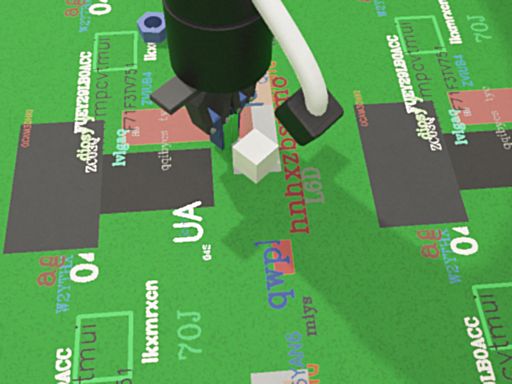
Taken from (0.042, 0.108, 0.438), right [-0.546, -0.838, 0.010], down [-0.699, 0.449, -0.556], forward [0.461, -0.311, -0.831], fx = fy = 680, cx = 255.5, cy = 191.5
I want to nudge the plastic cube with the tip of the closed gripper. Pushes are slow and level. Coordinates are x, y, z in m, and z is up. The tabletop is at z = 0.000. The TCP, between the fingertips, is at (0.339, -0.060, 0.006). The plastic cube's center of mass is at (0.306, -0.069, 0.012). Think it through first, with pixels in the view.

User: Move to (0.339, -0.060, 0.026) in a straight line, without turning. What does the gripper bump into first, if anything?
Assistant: Path of the gripper's tip: (224, 138) to (223, 122)
Height above the table: 0.006 m to 0.026 m
Nothing is in the way.
Answer: Nothing
